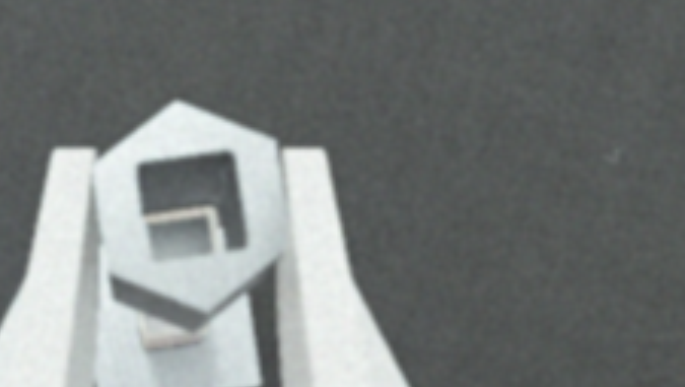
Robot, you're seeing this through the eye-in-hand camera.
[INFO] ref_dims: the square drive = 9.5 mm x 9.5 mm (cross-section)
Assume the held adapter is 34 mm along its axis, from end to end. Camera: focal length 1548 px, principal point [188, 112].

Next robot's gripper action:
It's lined up and straight, so guide it straight on.
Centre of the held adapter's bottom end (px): [181, 246]
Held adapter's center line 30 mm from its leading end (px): [190, 210]
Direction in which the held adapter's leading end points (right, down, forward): [-0.03, 0.20, 0.98]
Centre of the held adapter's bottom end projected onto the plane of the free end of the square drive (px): [181, 249]
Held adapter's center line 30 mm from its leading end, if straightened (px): [188, 208]
